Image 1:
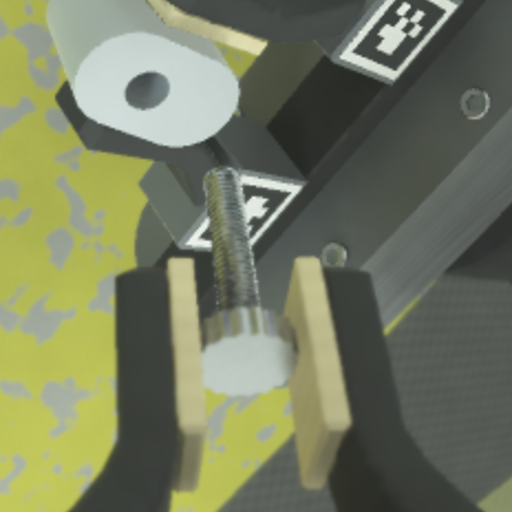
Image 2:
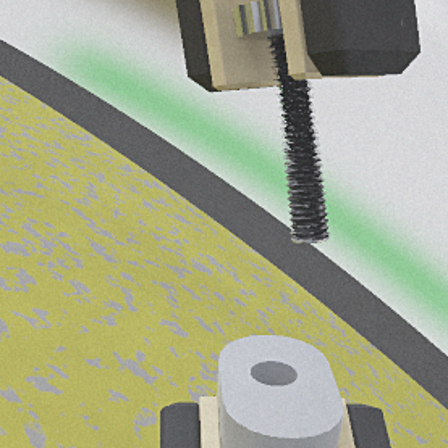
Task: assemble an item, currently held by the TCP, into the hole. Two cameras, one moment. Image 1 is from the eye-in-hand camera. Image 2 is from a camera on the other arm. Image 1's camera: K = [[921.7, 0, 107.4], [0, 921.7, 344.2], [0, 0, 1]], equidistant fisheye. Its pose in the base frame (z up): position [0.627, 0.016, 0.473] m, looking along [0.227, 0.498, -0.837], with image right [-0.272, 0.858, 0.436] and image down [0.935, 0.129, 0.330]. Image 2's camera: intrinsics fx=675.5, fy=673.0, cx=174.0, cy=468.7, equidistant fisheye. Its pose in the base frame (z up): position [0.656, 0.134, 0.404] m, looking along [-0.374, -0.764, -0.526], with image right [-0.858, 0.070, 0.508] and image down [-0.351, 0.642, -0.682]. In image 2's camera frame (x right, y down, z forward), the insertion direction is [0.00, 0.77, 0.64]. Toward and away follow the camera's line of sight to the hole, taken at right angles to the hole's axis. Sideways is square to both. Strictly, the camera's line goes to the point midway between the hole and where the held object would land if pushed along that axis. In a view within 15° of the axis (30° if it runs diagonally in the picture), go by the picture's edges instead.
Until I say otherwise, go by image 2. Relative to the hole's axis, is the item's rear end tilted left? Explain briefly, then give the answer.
Tip at x=310, y=239
10 mm back along its center line: x=300, y=142
If it were straight, that would be at x=319, y=144
The difference has a component of 18.6 px left
At about 10.48 px/mm, that's 18.6 / 10.48 = 1.8 mm
Its rear end leans asin(1.8 / 10) = 10° that way, so its tip points right
Final answer: yes

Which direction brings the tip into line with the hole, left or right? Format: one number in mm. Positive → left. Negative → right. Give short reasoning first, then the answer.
Tip at x=310, y=239, hole at x=273, y=373
Gap along the axis ≈ 17.6 mm
Pushed straight in, it lands at x=294, y=385
Its miss has a component of 22.1 px right
Scale that way ≈ 8.71 px/mm
Offset = 22.1 / 8.71 = 2.5 mm
Final answer: +2.5

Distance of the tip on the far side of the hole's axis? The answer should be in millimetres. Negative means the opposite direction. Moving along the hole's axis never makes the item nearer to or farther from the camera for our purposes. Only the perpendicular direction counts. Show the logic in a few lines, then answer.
Image 2: tip at x=310, y=239, hole at x=273, y=373
Image 1: tip at x=222, y=179, hole at x=147, y=91
Let g be the gap along the axis, d the offset away from image 2's camera, and s the offset to the right in image 2
s ≈ 2.5 mm
In image 2 it looks 13.9 mm out along the axis: 0.85 g + 0.52 d - 0.01 s = 13.9
In image 1 it looks 11.6 mm out along the axis: 0.63 g - 0.7 d - 0.33 s = 11.6
Solving: g = 17.6 mm, d = -1.9 mm
Final answer: -1.9

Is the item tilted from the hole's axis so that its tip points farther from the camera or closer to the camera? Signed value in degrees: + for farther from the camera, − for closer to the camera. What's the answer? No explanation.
-8
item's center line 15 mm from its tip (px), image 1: x=236, y=288
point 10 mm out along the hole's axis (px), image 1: x=171, y=142
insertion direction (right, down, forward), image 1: [-0.24, -0.76, 0.60]
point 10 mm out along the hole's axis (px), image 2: x=281, y=295
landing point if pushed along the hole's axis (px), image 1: x=173, y=84
